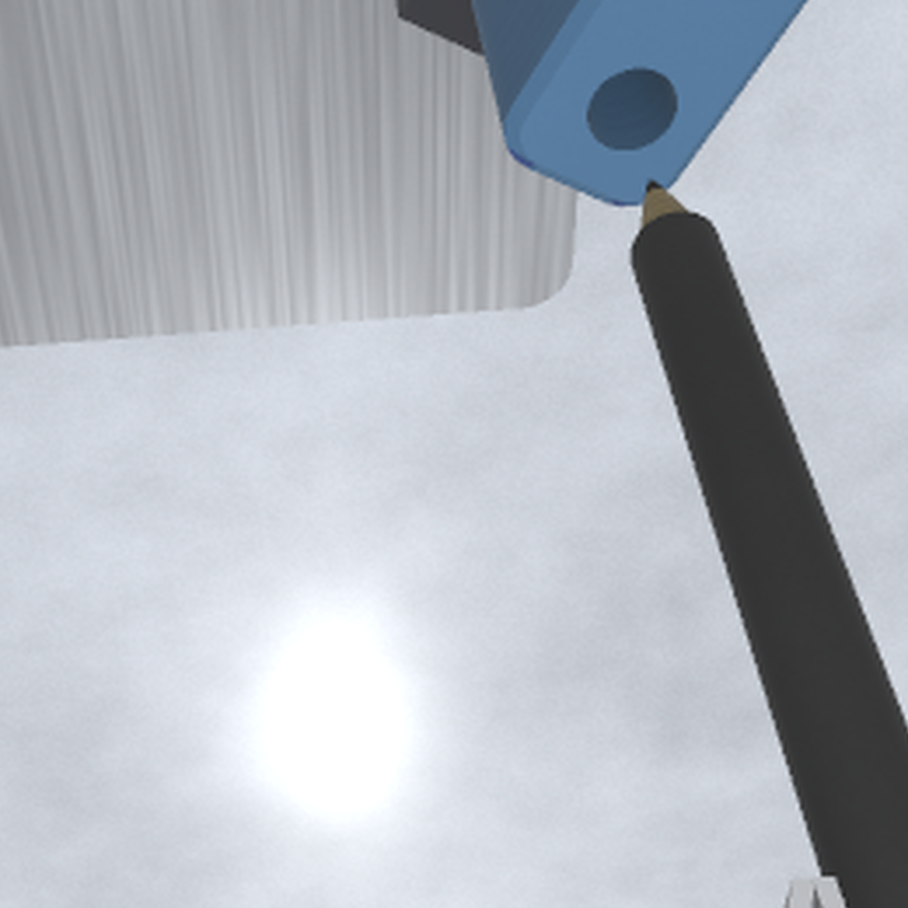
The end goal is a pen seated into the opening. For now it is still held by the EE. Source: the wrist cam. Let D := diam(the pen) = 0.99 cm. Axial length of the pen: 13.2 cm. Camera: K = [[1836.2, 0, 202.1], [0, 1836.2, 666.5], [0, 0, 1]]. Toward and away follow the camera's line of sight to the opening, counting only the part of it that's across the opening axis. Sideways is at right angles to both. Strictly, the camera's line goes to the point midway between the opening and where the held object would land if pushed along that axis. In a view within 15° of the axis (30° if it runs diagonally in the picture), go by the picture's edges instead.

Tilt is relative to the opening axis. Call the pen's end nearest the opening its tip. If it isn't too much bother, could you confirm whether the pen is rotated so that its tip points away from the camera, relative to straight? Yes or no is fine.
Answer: Yes
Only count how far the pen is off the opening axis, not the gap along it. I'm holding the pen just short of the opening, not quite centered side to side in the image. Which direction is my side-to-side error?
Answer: Leftward.
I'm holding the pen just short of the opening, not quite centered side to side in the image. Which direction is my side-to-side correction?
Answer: Rightward.
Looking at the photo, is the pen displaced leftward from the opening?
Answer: Yes
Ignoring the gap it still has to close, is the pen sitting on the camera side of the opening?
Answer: No
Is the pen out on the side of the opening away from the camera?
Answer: Yes
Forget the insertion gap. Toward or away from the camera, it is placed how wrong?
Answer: Too far away from the camera
